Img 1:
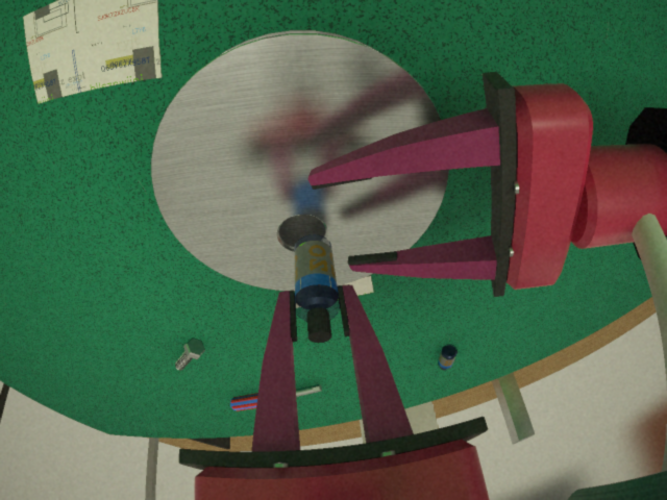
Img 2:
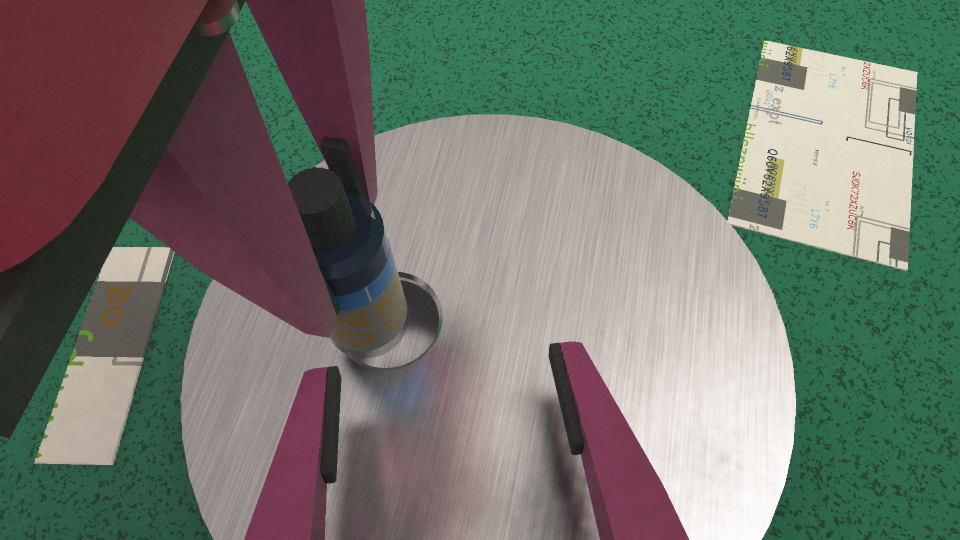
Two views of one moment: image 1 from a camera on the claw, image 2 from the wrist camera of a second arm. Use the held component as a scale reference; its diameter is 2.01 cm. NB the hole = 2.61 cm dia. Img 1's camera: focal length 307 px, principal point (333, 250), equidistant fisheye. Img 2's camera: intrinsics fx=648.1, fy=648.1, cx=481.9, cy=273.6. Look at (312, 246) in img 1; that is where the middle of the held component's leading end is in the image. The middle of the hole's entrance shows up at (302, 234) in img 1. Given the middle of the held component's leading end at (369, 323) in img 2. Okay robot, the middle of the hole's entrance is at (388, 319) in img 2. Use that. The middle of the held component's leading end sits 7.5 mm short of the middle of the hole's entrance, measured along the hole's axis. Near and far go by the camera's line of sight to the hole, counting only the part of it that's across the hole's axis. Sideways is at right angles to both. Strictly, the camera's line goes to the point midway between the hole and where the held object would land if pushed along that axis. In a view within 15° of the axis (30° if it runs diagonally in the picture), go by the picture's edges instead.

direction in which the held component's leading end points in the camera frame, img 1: [-0.10, -0.70, 0.70]
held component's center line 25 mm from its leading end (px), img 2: (349, 274)
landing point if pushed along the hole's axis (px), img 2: (375, 335)
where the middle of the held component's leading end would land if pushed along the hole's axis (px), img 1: (312, 236)
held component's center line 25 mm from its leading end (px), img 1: (315, 282)
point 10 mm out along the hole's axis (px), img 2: (382, 302)
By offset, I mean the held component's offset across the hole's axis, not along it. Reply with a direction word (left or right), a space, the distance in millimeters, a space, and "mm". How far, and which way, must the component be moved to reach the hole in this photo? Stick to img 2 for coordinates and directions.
right 5 mm
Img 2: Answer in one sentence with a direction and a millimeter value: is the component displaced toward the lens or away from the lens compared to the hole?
It is displaced 3 mm toward the lens.
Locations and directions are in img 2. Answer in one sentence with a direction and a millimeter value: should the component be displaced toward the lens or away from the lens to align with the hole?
It should be displaced 3 mm away from the lens.
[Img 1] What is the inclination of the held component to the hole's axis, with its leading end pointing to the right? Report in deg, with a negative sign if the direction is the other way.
1
